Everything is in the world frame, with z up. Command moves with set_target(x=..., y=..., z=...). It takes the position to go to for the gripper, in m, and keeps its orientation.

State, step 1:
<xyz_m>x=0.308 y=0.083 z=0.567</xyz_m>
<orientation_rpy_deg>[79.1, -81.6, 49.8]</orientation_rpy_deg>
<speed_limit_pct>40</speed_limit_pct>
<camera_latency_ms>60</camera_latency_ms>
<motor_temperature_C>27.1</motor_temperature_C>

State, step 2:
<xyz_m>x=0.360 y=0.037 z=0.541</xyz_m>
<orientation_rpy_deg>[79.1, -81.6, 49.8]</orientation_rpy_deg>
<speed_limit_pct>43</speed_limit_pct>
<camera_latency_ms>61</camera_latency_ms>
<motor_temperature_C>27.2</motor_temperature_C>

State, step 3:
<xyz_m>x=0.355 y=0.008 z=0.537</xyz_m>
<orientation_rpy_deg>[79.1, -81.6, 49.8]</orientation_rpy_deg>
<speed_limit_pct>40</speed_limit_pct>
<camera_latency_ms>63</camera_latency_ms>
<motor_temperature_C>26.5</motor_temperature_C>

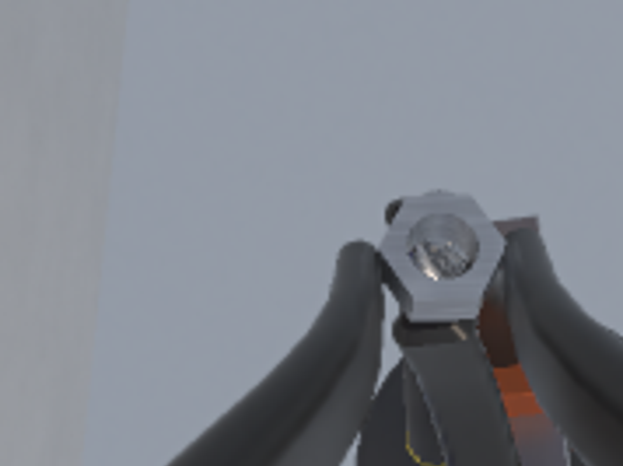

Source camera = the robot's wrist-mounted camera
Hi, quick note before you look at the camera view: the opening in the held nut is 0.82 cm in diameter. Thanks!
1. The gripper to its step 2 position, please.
set_target(x=0.360, y=0.037, z=0.541)
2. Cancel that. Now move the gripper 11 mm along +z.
set_target(x=0.355, y=0.008, z=0.548)
